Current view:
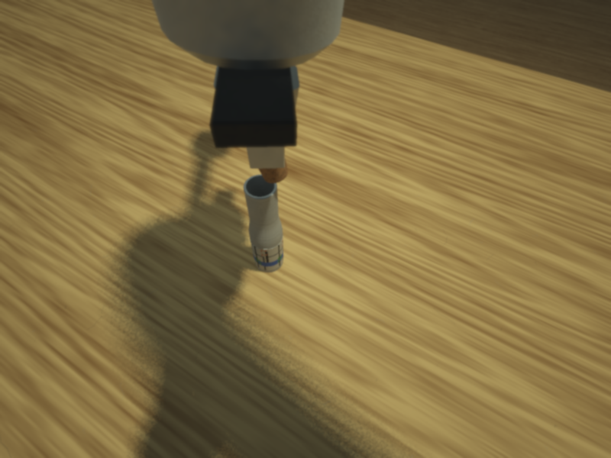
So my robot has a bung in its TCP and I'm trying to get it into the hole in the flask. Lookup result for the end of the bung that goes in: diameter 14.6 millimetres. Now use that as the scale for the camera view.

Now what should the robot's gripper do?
Swing the bung's top 14 degrees right, pivoting on its tip. Shift the bung 8.4 mm left. Then slide it straight in.
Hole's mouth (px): (260, 185)
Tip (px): (275, 173)
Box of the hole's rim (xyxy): [245, 175, 274, 196]
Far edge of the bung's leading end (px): (274, 165)
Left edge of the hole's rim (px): (245, 186)
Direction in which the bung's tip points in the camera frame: [0.19, 0.53, 0.82]
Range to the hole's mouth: 14.8 cm
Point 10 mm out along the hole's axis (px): (258, 172)
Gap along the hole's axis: 8.5 mm
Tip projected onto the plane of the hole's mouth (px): (276, 185)
